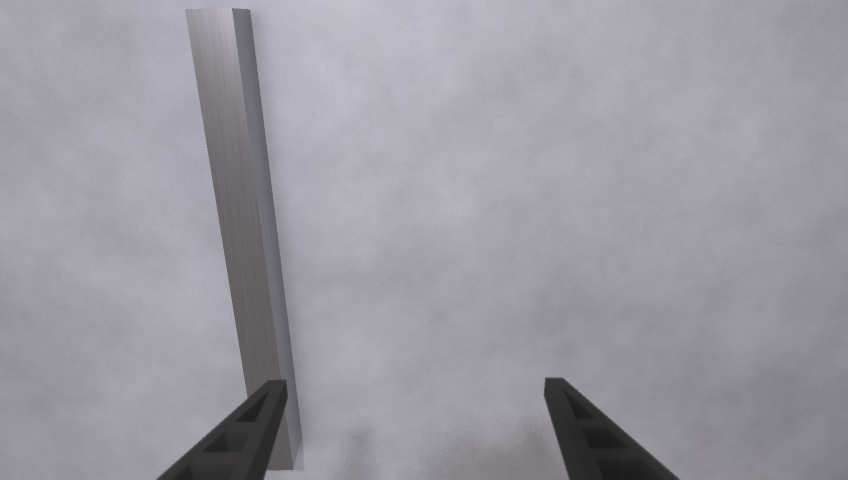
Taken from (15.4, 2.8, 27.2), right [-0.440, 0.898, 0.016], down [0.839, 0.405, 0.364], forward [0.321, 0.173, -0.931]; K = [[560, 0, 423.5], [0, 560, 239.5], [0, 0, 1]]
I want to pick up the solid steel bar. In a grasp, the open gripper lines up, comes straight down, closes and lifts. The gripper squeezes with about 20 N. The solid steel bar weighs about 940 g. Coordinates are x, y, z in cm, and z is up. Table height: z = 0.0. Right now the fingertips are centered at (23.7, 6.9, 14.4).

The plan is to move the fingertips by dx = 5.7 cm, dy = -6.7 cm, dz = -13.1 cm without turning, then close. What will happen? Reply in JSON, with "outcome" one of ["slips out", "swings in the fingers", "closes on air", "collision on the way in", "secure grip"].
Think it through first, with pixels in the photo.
Open fingertips: (175, 266) and (315, 265)
Their height above the table: 1.3 cm
Way in: clear.
The fingers overlap it by 1.4 cm from their tips.
Width at the pads: 1.8 cm
Once gripped, the pads press on it head-on.
Weight: about 940 g
Center of mass: (255, 265), 0.1 cm horizontally from the middle of where it's gripped
The pads can hold that.
Answer: {"outcome": "secure grip"}
